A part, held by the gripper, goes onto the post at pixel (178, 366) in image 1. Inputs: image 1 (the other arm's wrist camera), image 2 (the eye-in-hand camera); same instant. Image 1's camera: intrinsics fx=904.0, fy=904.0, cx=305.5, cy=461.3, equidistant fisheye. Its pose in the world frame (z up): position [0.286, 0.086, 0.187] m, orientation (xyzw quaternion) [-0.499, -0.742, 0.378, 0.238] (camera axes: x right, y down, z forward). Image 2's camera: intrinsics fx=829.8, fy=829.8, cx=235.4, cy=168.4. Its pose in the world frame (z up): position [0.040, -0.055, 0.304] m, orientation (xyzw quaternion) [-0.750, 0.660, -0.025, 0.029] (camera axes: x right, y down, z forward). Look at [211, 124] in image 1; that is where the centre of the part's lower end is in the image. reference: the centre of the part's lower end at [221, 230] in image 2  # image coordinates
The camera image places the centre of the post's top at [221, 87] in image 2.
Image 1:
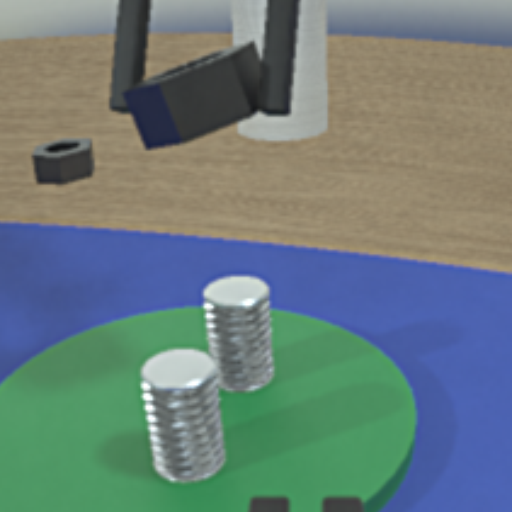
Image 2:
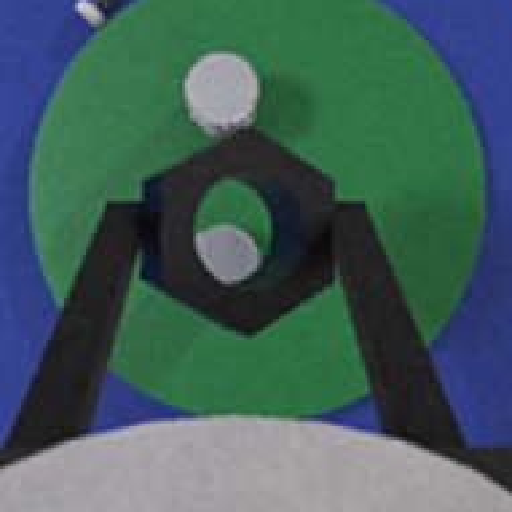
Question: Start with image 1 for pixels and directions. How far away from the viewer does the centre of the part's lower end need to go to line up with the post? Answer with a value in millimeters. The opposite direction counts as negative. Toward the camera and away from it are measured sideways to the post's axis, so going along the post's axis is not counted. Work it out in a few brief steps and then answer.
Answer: Lower end at [211, 124], post at [178, 366]
Gap along the axis ≈ 63.7 mm
Pushed straight on, it lands at [224, 301]
Its miss has a component of 60.2 px away from the viewer
Scale that way ≈ 1.45 px/mm
Offset = 60.2 / 1.45 = 41.5 mm
Answer: -41.5

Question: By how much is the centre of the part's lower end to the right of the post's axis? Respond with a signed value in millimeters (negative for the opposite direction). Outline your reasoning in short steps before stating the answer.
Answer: Lower end at [211, 124], post at [178, 366]
Gap along the axis ≈ 63.7 mm
Pushed straight on, it lands at [224, 301]
Its miss has a component of 51.6 px to the right
Scale that way ≈ 3.06 px/mm
Offset = 51.6 / 3.06 = 16.9 mm
Answer: 16.9

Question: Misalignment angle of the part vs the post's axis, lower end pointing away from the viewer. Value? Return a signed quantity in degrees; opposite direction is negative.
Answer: -8

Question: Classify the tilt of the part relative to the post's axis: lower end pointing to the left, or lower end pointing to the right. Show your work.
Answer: Lower end at [211, 124]
20 mm back along its center line: [188, 66]
If it were straight, that would be at [207, 63]
The difference has a component of 18.6 px to the left
At about 3.23 px/mm, that's 18.6 / 3.23 = 5.8 mm
Its top leans asin(5.8 / 20) = 17° that way, so its lower end points to the right
Answer: right
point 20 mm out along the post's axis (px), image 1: [171, 308]
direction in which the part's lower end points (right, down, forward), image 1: [0.33, 0.80, 0.50]
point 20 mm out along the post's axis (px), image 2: [220, 75]
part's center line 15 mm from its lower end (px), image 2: [242, 230]
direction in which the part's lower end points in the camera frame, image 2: [-0.32, 0.07, 0.95]
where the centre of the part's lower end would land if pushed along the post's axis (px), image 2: [225, 231]
